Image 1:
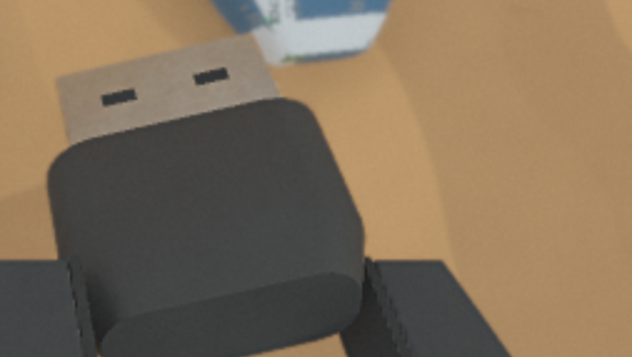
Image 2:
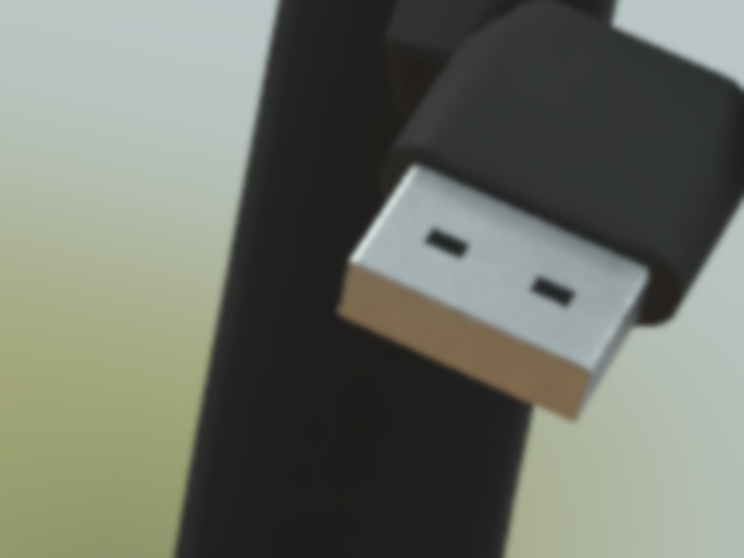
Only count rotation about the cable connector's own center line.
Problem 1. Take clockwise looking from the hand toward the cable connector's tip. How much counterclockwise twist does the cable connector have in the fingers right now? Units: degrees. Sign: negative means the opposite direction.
17.3
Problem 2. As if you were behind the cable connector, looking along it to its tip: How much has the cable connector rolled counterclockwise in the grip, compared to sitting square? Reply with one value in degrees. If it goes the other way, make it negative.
17.3
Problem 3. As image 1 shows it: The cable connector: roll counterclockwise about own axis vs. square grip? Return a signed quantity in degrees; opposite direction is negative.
17.3
